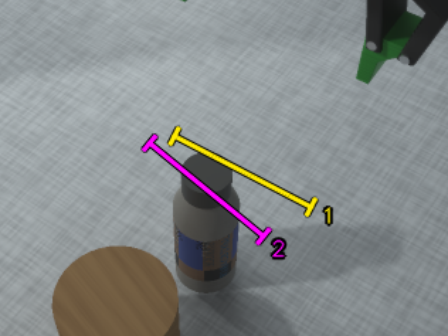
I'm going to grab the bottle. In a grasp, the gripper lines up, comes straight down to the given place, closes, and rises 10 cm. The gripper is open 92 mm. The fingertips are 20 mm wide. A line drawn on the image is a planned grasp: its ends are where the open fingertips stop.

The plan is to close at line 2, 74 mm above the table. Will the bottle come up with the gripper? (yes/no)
yes
